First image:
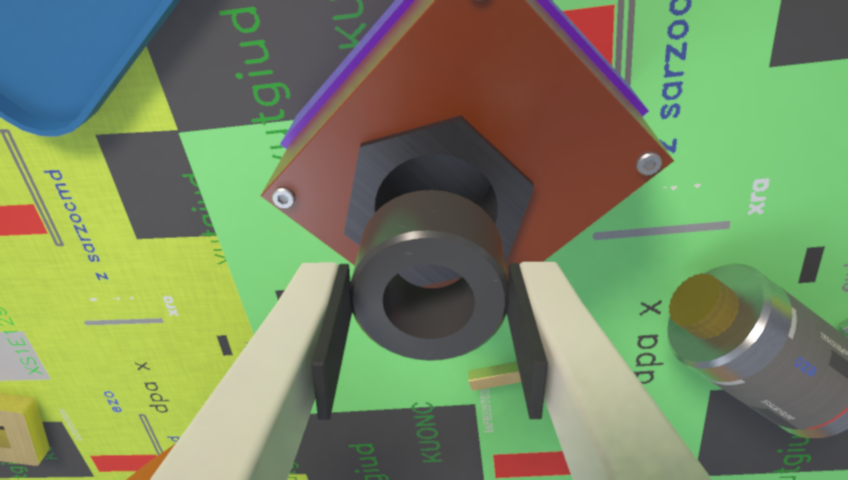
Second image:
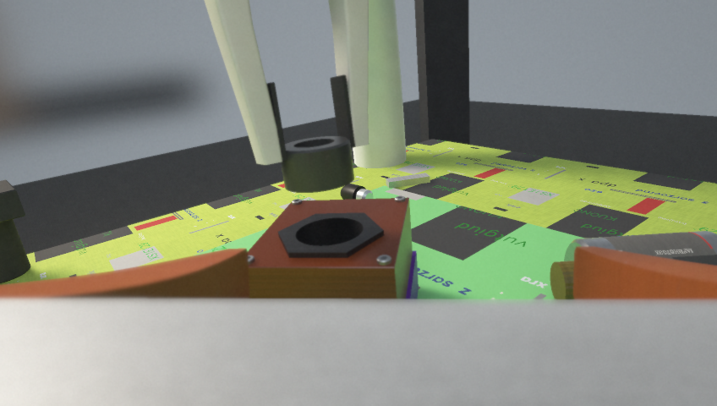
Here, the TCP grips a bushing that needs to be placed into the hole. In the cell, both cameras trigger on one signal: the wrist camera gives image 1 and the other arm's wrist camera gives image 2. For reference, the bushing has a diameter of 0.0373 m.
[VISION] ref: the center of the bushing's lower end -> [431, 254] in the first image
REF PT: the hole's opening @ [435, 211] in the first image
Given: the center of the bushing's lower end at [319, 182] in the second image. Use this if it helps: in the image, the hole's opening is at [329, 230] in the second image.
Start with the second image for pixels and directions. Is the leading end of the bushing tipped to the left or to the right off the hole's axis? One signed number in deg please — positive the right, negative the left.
1
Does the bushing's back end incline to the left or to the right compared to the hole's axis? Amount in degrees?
left, 1°
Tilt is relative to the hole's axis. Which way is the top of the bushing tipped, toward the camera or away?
away
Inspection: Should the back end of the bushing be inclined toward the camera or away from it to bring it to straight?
The back end should be inclined 2° toward the camera.
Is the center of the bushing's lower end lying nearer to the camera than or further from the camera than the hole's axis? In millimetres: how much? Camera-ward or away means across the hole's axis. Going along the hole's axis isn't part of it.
further, 2.4 mm
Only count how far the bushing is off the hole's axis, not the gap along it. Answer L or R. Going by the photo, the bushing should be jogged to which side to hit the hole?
R
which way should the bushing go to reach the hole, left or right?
right
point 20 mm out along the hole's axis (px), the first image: [434, 247]
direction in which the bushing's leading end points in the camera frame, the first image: [0.04, -0.51, 0.86]
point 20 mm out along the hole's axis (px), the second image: [325, 196]
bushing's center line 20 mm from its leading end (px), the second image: [314, 145]
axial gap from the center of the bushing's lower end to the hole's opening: 27.8 mm
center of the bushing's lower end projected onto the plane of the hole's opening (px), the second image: [325, 229]
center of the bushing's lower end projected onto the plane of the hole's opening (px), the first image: [433, 202]
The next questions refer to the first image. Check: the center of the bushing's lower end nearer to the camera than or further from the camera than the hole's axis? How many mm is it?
nearer, 2.9 mm
